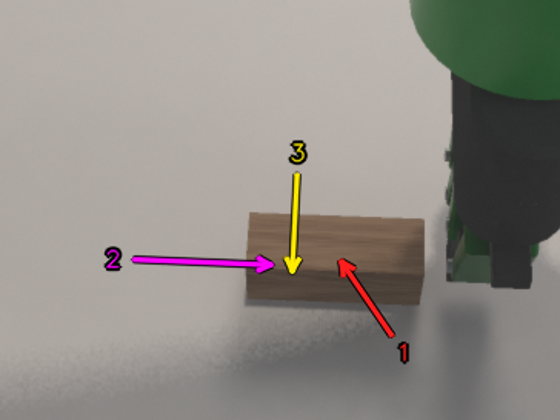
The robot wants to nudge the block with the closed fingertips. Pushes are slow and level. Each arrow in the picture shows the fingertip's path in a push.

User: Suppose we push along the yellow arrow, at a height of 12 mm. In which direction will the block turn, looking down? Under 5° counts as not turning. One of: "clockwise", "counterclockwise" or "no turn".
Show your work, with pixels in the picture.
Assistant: The push goes from [297, 174] to [292, 271].
In the picture, it goes mostly down.
The center of mass is at [334, 259].
The push's line passes left of the center of mass.
Pushing down, left of the center of mass, turns it counterclockwise.
Answer: counterclockwise
